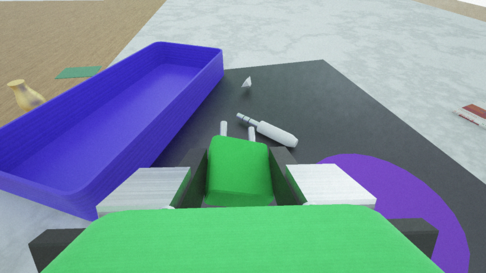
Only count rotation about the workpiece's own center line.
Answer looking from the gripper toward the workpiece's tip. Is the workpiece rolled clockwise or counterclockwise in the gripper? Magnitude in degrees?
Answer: clockwise, 18°

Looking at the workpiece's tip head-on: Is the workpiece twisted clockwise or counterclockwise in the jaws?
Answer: counterclockwise

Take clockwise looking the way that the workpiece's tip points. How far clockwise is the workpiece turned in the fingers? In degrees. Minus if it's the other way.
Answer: 18
